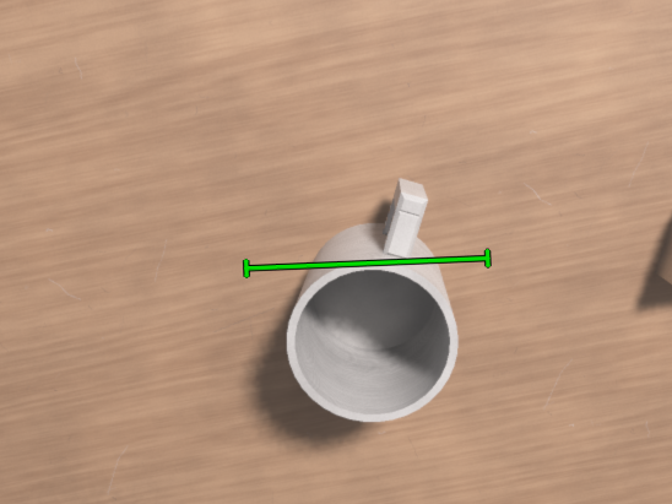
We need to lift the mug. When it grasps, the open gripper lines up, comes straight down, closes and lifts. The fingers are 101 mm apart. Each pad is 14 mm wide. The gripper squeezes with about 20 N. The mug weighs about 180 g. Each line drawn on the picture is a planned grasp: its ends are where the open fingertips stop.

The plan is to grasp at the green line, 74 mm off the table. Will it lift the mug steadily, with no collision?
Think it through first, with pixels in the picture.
Open fingertips: (246, 268) and (487, 258)
Way in: clear.
The fingers overlap it by 3 mm from their tips.
They meet a corner or a slope.
That's too steep for friction to hold.
Answer: No.
